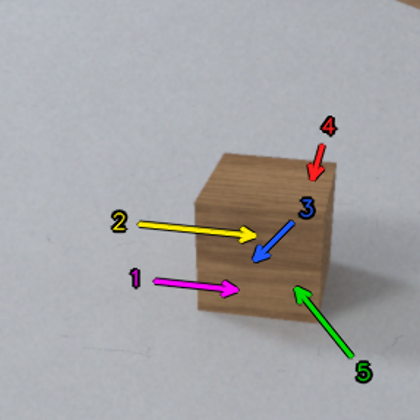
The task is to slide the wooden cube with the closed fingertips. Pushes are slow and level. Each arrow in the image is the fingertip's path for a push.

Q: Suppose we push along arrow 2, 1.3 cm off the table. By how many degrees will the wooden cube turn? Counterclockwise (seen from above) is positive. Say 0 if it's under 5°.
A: -21
